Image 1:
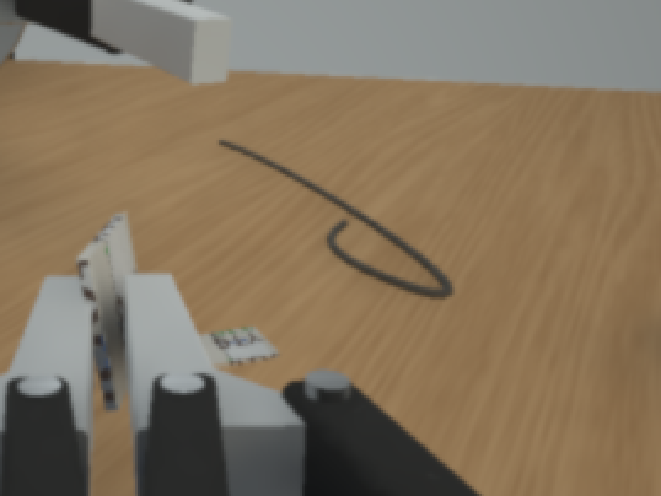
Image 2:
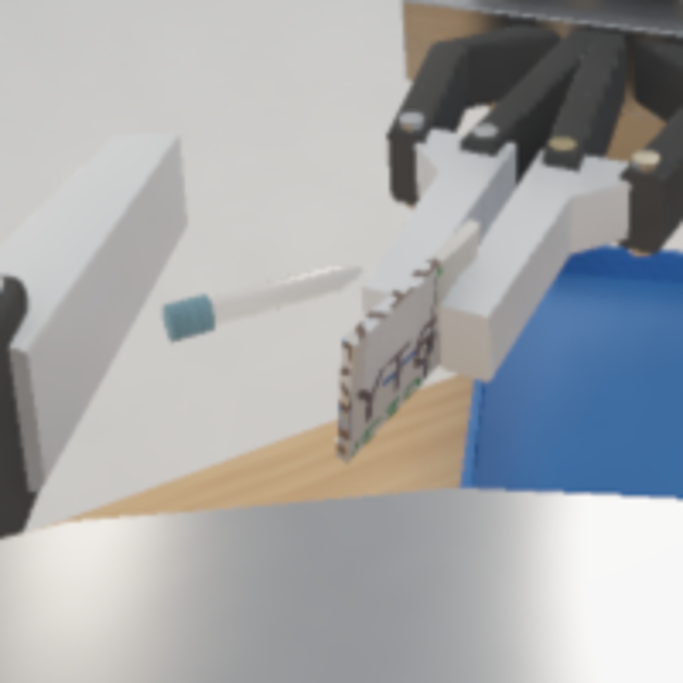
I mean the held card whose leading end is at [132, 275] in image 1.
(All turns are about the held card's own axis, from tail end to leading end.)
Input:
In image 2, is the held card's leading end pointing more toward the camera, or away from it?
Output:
Toward
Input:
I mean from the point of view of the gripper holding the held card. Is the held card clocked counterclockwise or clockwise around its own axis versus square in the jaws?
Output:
Counterclockwise
